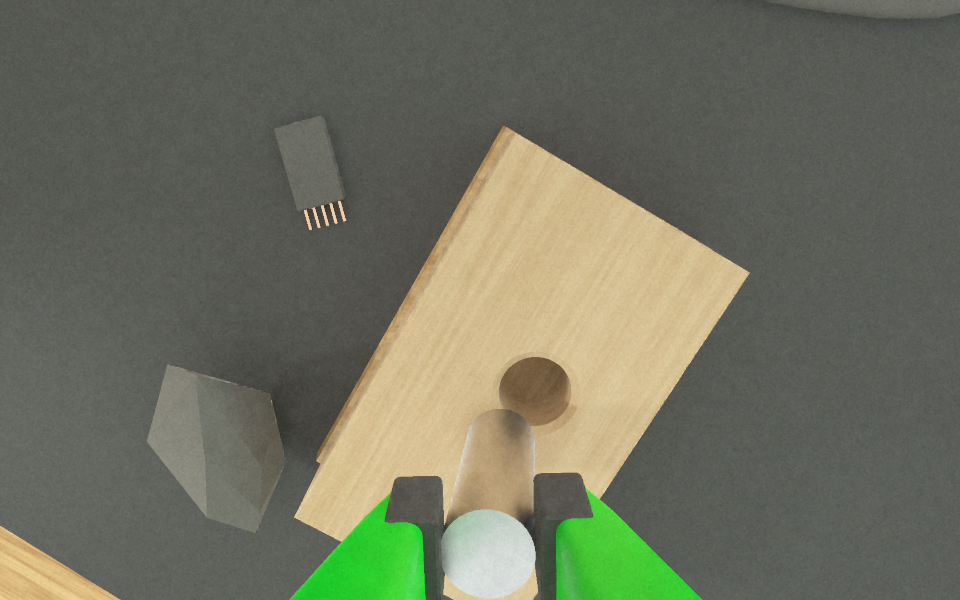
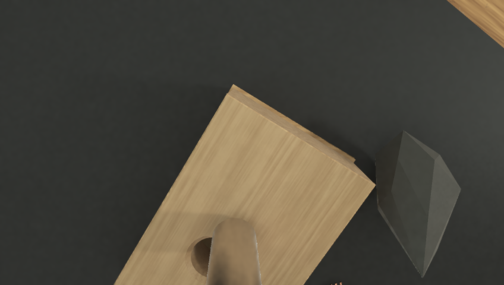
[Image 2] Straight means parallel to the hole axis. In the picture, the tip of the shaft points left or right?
left
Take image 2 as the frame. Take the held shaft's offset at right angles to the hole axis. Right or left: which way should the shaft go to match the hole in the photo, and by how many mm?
Left, 6.3 mm
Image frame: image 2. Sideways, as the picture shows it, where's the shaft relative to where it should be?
Too far right
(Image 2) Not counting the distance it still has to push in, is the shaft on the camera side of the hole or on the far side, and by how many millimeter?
On the camera side, 12.3 mm.
